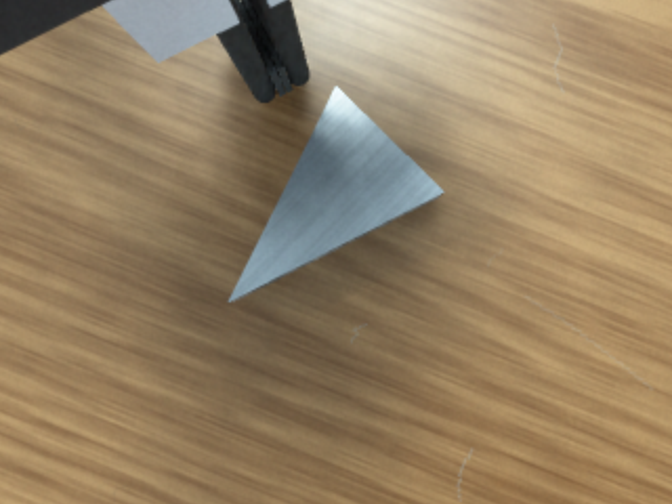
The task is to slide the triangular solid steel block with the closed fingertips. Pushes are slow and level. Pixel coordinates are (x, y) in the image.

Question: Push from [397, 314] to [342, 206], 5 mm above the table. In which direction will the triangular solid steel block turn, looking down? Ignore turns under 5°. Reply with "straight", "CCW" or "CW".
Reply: straight
